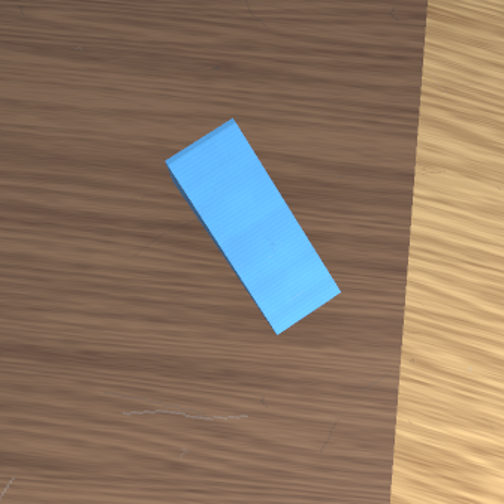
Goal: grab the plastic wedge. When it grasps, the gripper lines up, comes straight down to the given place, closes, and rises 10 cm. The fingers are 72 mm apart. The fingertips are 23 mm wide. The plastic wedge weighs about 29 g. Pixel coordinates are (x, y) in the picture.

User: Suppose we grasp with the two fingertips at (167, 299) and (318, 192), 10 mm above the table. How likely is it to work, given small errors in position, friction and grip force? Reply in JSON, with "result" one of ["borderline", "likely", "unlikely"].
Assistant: {"result": "likely"}
